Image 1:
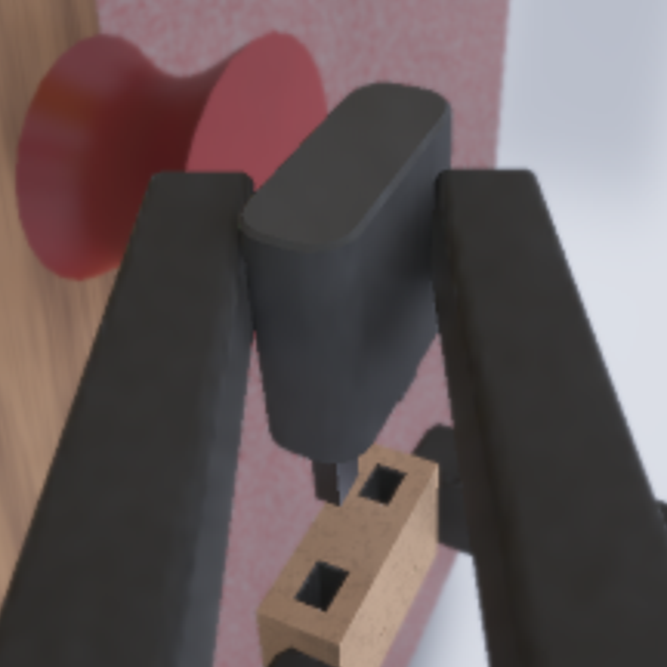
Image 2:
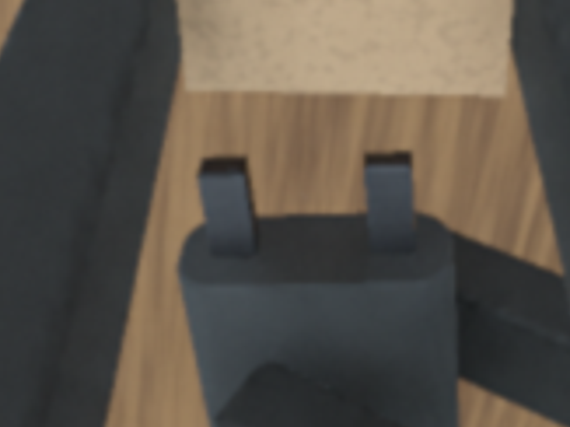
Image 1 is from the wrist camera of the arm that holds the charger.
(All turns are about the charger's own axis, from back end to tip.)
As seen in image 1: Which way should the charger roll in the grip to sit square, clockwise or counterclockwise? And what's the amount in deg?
counterclockwise, 26 degrees
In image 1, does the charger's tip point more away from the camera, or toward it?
away
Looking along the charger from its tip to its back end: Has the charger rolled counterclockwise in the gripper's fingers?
yes
